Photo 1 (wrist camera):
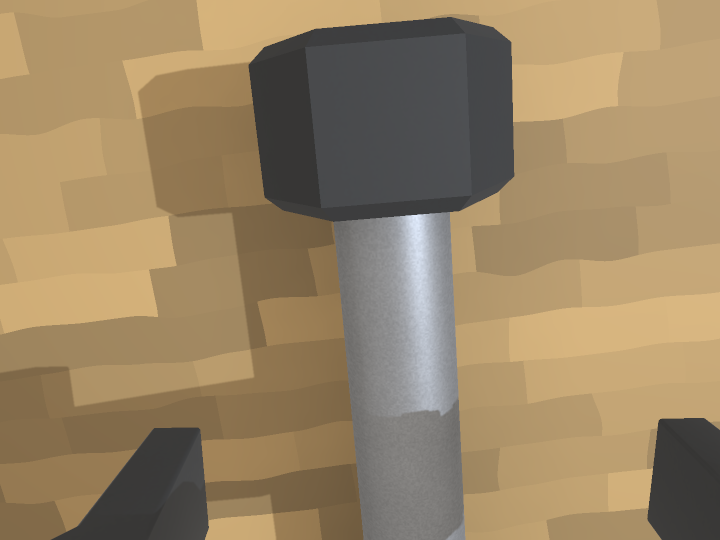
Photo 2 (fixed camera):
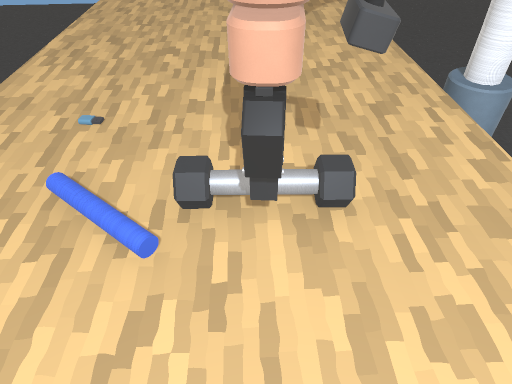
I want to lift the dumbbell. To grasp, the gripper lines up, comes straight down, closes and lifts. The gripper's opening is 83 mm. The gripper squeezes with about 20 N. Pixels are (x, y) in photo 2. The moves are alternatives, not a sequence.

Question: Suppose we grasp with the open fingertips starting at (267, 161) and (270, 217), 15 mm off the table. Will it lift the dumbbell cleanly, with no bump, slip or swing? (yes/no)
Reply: yes

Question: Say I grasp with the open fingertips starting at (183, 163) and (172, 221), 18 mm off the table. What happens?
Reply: It swings in the fingers, since they grip too far from its center of mass.

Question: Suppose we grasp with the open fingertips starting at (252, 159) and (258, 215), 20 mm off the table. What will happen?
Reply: It's held firmly, and lifts cleanly.

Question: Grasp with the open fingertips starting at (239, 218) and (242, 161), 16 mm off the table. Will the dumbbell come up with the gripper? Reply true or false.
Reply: true

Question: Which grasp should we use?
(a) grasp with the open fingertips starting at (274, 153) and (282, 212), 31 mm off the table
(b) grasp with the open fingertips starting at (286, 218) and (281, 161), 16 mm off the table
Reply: (b)

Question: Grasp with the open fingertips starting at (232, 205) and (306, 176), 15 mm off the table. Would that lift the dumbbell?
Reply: No.
